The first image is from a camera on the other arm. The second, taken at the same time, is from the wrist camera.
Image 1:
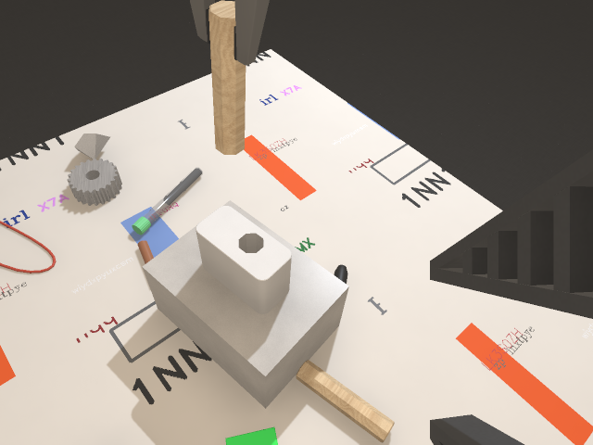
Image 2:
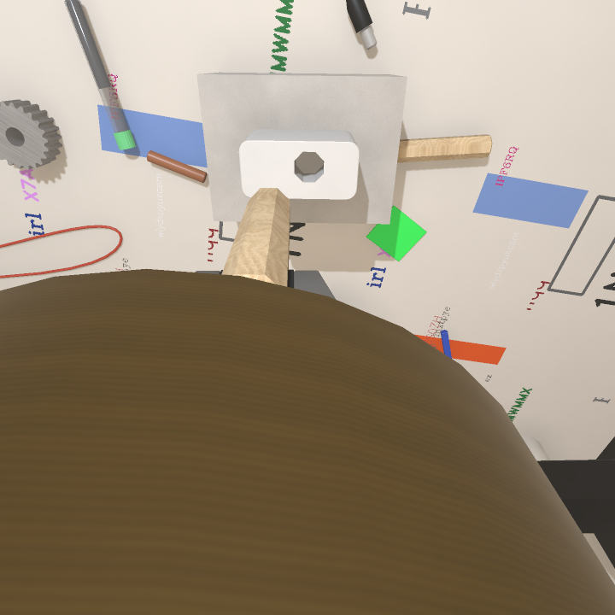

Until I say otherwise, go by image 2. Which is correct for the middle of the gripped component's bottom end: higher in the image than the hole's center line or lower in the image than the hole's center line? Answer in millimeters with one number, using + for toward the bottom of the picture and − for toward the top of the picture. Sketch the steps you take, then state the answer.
Tip at [269, 208], hole at [309, 167]
Gap along the axis ≈ 83.7 mm
Pushed straight in, it lands at [283, 165]
Its miss has a component of 1.9 px toward the top of the picture
Scale that way ≈ 1.7 px/mm
Offset = 1.9 / 1.7 = 1.1 mm
=> -1.1

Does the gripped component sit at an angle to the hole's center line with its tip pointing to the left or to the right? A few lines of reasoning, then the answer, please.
Tip at [269, 208]
50 mm back along its center line: [261, 252]
If it were straight, that would be at [254, 256]
The difference has a component of 7.4 px to the right
At about 3.11 px/mm, that's 7.4 / 3.11 = 2.4 mm
Its rear end leans asin(2.4 / 50) = 3° that way, so its tip points to the left
=> Left

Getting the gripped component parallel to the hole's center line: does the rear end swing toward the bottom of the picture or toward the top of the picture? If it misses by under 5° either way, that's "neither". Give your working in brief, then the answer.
Tip at [269, 208]
50 mm back along its center line: [261, 252]
If it were straight, that would be at [254, 256]
The difference has a component of 3.3 px toward the top of the picture
At about 2.88 px/mm, that's 3.3 / 2.88 = 1.1 mm
Its rear end leans asin(1.1 / 50) = 1° that way, so its tip points toward the bottom of the picture
=> neither

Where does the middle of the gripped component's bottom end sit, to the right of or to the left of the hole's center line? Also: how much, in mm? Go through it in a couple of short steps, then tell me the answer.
Tip at [269, 208], hole at [309, 167]
Gap along the axis ≈ 83.7 mm
Pushed straight in, it lands at [283, 165]
Its miss has a component of 25.4 px to the left
Scale that way ≈ 1.64 px/mm
Offset = 25.4 / 1.64 = 15.5 mm
=> Left, 15.5 mm

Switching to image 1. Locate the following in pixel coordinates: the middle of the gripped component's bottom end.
[230, 145]

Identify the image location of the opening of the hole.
[251, 243]

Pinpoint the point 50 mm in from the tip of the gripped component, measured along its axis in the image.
[228, 74]

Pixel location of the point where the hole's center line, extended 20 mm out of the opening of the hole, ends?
[250, 225]

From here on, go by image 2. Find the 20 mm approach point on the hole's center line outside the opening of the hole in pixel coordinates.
[308, 175]

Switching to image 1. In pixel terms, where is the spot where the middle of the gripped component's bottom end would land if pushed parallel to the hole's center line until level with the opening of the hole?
[237, 231]

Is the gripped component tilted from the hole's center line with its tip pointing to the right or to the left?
Left

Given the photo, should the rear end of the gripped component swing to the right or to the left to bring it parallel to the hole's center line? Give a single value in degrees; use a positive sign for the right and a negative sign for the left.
-3

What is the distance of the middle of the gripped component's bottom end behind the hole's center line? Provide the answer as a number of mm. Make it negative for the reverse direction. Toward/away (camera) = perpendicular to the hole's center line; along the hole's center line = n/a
12.1

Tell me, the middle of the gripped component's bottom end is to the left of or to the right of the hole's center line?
Left

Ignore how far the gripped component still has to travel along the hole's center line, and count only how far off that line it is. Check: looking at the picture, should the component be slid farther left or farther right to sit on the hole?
Farther right
